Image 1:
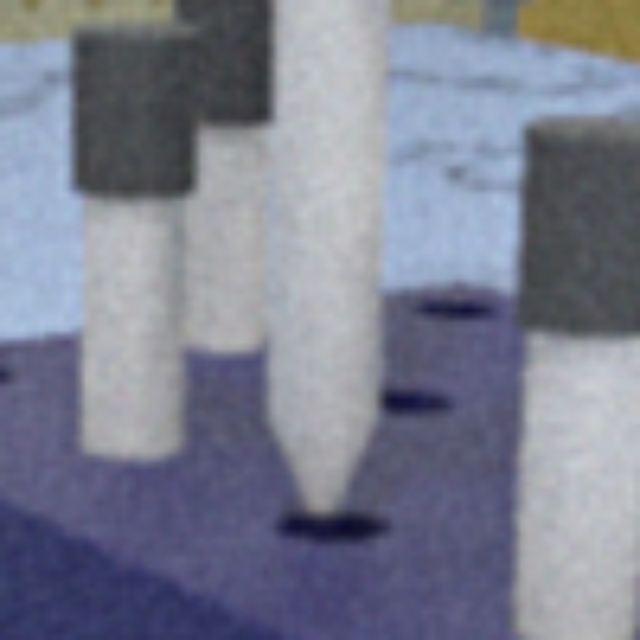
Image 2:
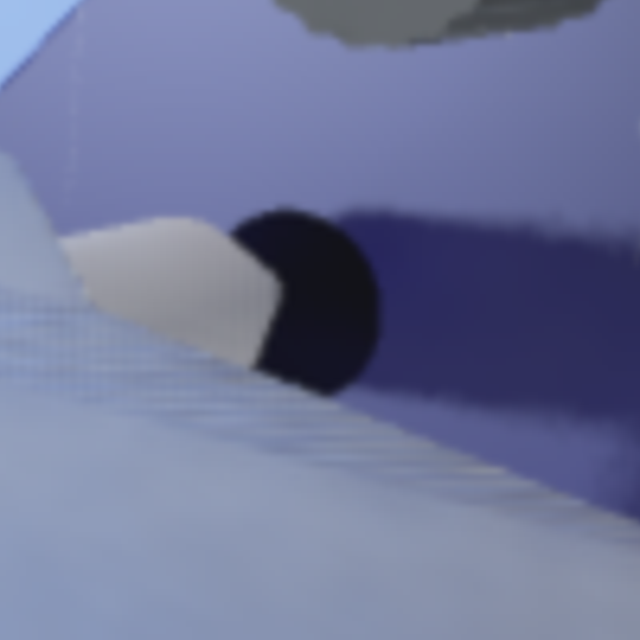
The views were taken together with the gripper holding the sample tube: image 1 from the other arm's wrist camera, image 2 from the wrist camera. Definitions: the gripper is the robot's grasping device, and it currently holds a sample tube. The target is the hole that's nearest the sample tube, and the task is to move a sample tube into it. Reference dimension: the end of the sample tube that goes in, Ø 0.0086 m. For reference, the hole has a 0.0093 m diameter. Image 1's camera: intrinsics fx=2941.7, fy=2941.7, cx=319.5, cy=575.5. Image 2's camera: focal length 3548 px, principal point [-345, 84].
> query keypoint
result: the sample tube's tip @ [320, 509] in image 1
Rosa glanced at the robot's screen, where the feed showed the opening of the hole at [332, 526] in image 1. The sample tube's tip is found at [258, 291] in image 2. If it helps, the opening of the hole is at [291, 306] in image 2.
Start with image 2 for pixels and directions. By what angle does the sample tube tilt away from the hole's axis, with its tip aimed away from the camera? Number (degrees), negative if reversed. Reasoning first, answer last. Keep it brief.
Tip at [258, 291]
10 mm back along its center line: [154, 316]
If it were straight, that would be at [154, 316]
The difference has a component of 0.0 px farther from the camera
At about 19.48 px/mm, that's 0.0 / 19.48 = 0.0 mm
Its back end leans asin(0.0 / 10) = 0° that way
=> 0

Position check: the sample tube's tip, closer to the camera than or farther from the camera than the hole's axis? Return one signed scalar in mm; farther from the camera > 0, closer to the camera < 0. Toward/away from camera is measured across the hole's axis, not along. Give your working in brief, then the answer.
Image 2: tip at [258, 291], hole at [291, 306]
Image 1: tip at [320, 509], hole at [332, 526]
Let g be the gap along the axis, d the offset away from image 2's camera, and s the offset downward in image 2
s ≈ -1.1 mm
In image 2 it looks 1.3 mm out along the axis: 0.47 g + 0.88 d + 0.01 s = 1.3
In image 1 it looks 1.4 mm out along the axis: 0.96 g - 0.28 d + 0.05 s = 1.4
Solving: g = 1.7 mm, d = 0.6 mm
=> 0.6

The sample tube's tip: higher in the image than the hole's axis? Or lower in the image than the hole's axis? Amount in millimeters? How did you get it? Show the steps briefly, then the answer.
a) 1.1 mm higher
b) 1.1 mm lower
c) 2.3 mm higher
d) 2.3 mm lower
Tip at [258, 291], hole at [291, 306]
Gap along the axis ≈ 1.6 mm
Pushed straight in, it lands at [274, 287]
Its miss has a component of 22.9 px up in the image
Scale that way ≈ 21.26 px/mm
Offset = 22.9 / 21.26 = 1.1 mm
=> a
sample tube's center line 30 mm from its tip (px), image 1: [330, 126]
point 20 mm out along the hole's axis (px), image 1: [339, 277]
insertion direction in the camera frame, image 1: [-0.02, 0.95, 0.30]
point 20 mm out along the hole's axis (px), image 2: [76, 361]
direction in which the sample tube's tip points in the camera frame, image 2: [0.60, -0.07, 0.80]
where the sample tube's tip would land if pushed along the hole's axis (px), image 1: [320, 529]
